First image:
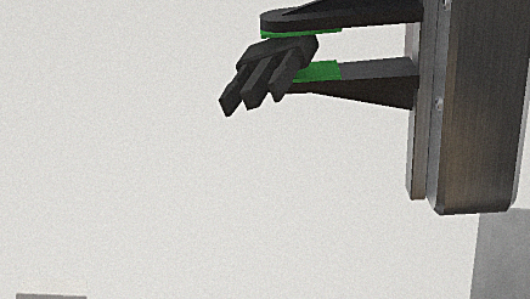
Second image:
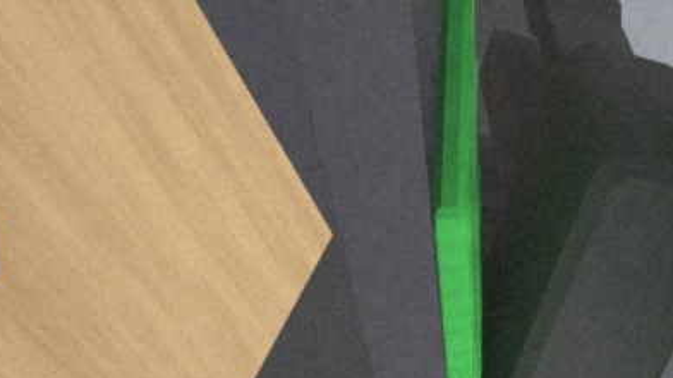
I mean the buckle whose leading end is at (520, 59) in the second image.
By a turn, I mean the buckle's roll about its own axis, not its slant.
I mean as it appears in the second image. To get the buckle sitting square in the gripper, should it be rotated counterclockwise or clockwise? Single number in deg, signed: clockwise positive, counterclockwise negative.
-18.0
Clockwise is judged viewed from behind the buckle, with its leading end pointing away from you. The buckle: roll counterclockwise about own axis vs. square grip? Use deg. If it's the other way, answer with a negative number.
-18.0
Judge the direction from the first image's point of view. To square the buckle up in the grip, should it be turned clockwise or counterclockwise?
clockwise
